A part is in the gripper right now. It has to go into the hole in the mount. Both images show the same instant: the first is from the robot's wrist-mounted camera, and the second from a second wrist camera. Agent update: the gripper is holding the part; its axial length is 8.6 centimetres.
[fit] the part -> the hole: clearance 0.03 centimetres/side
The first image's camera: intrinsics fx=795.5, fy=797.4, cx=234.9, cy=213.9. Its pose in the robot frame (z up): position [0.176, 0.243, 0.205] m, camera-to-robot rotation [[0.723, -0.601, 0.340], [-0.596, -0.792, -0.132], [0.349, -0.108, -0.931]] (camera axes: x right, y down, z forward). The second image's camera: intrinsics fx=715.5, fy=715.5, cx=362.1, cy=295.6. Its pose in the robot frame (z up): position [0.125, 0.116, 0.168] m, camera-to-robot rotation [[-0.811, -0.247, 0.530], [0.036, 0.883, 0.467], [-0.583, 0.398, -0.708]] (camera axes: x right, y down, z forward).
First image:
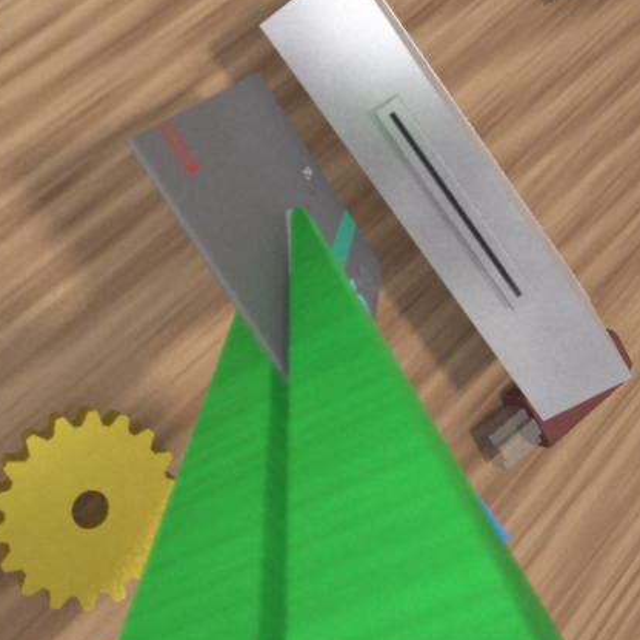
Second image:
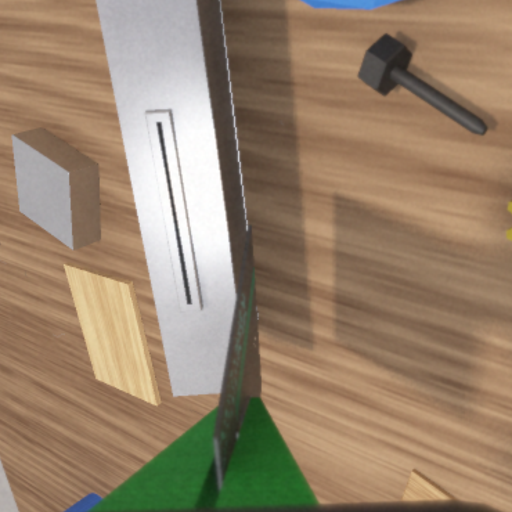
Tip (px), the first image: (319, 171)
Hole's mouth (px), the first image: (456, 206)
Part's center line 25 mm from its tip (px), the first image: (305, 198)
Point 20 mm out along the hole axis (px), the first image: (463, 233)
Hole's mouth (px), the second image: (175, 218)
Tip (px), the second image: (255, 309)
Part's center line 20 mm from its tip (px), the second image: (250, 348)
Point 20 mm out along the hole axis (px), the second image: (162, 247)
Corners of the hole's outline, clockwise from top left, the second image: (156, 125), (162, 124), (191, 301), (186, 302)
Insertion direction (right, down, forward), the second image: [-0.07, -0.46, 0.88]
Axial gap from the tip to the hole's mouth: 7.6 mm
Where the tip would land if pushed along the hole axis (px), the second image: (257, 297)
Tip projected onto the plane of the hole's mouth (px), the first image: (322, 163)
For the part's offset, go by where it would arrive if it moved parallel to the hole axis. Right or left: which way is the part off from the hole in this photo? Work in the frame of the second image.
It's off to the right.
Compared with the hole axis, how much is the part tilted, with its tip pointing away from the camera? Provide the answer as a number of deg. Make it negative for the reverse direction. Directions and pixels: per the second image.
-2
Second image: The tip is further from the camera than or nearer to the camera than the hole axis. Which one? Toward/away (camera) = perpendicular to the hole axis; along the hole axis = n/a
Further
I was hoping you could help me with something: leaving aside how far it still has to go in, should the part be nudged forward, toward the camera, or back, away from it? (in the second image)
forward
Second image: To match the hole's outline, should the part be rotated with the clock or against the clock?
against
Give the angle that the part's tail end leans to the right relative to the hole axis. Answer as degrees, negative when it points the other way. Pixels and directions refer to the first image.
-1
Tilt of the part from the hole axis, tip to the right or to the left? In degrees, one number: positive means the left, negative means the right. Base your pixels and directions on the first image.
-1
